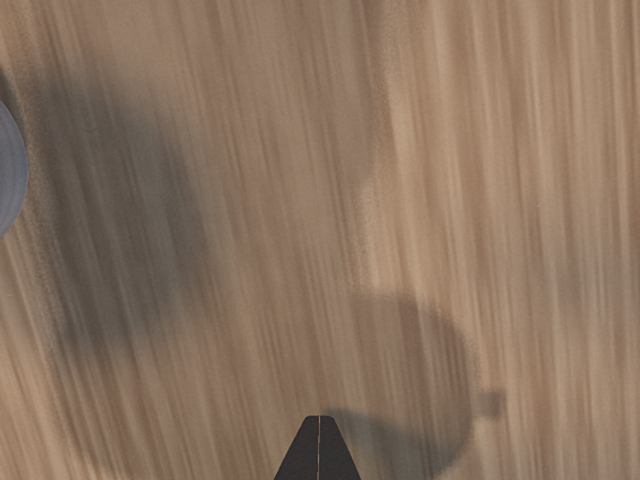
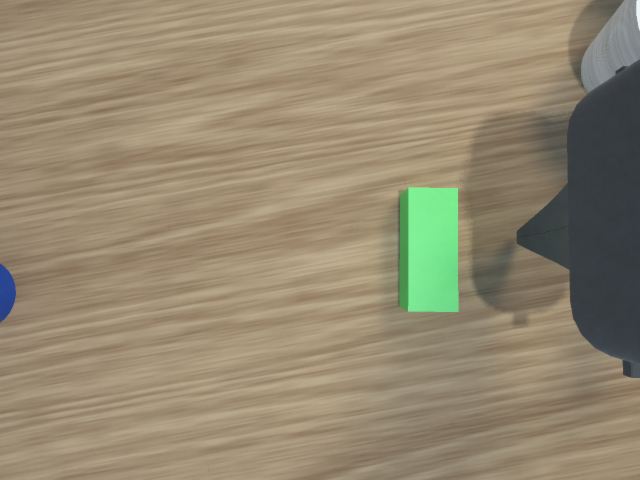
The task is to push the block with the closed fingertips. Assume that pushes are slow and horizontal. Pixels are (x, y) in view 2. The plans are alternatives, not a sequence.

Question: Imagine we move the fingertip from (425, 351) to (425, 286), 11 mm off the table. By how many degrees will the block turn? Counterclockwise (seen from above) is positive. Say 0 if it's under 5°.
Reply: 0

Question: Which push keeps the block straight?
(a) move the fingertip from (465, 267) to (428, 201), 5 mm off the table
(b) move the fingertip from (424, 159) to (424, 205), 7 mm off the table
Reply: (b)

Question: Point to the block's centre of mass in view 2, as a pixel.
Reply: (427, 250)

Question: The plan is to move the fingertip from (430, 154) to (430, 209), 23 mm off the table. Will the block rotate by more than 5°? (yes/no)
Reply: no

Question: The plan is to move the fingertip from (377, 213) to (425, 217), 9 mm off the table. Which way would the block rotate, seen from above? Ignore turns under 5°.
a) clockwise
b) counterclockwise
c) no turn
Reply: a

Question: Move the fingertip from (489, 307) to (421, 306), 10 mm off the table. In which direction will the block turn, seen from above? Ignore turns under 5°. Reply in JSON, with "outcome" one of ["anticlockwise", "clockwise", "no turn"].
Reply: {"outcome": "clockwise"}

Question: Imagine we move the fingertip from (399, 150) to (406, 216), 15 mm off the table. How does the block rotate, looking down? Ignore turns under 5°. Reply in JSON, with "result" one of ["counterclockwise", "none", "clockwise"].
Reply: {"result": "counterclockwise"}

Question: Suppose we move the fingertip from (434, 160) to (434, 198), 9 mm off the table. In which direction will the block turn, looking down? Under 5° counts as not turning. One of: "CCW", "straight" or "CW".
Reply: straight

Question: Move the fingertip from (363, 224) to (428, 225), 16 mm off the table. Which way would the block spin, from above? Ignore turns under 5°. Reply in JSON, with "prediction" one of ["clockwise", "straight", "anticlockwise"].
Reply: {"prediction": "clockwise"}

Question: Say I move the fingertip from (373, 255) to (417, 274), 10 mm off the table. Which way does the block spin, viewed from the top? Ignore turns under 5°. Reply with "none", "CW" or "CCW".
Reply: CCW

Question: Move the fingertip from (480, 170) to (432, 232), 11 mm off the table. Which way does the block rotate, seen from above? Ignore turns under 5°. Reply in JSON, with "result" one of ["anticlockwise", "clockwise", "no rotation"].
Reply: {"result": "anticlockwise"}
